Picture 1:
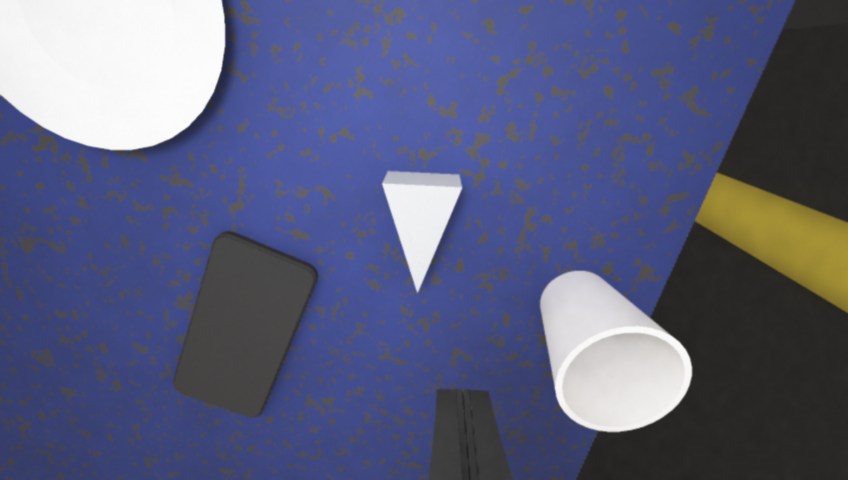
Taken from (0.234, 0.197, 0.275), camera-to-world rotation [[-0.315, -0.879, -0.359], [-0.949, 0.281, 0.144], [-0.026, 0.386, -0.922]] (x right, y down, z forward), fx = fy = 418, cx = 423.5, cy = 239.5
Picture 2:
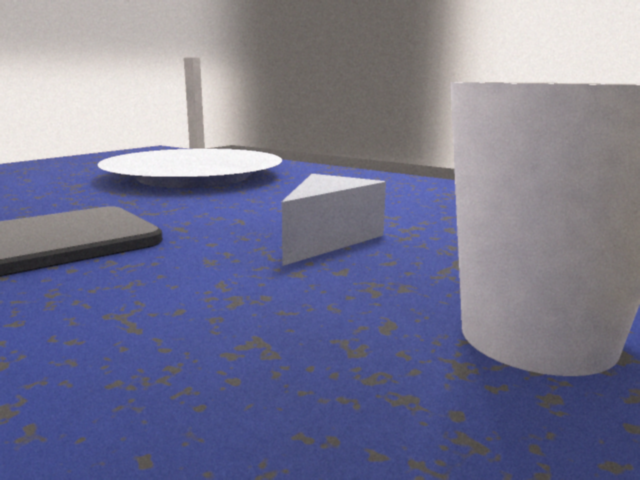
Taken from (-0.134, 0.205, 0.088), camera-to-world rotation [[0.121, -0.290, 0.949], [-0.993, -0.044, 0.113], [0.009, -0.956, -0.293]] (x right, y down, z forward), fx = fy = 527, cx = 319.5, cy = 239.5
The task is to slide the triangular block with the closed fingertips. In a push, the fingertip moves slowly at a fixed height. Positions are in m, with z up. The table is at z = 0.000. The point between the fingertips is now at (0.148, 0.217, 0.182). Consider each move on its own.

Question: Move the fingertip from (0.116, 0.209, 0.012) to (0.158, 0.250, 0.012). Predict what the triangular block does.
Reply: It slides, and turns clockwise by about 55° (seen from above).

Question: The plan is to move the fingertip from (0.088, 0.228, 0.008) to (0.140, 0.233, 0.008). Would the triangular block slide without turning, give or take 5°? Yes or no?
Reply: No

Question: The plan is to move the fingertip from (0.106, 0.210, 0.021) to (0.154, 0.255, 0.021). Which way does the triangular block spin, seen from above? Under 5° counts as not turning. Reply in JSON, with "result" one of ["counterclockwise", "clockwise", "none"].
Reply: {"result": "clockwise"}

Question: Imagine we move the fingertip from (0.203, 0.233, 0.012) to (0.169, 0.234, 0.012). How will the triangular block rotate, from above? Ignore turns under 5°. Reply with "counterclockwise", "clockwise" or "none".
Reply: none

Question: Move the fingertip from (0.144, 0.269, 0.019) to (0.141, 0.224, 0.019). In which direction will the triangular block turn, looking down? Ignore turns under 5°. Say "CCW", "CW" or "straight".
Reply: CCW

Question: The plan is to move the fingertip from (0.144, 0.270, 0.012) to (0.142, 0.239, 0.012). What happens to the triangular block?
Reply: It slides, and turns counterclockwise by about 25° (seen from above).

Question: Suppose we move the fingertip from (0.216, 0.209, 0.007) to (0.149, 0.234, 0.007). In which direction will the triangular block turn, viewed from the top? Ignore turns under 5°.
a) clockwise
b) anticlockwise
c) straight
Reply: c

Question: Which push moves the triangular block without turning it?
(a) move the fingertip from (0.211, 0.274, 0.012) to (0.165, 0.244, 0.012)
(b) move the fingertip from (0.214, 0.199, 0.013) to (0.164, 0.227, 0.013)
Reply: (b)

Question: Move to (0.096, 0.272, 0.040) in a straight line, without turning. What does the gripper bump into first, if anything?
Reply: Nothing

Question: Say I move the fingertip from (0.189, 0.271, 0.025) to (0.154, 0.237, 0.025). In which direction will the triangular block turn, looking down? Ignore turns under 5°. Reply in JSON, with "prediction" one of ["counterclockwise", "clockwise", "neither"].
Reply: {"prediction": "clockwise"}

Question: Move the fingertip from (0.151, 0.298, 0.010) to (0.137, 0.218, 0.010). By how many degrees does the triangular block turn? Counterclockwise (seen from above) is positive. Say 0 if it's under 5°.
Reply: 56

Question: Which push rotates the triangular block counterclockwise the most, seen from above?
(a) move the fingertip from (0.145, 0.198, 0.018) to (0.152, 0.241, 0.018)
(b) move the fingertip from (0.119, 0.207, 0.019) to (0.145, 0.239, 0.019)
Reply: (a)

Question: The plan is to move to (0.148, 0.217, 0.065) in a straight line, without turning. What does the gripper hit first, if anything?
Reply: Nothing

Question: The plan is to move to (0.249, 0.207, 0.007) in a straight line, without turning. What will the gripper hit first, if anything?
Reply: Nothing
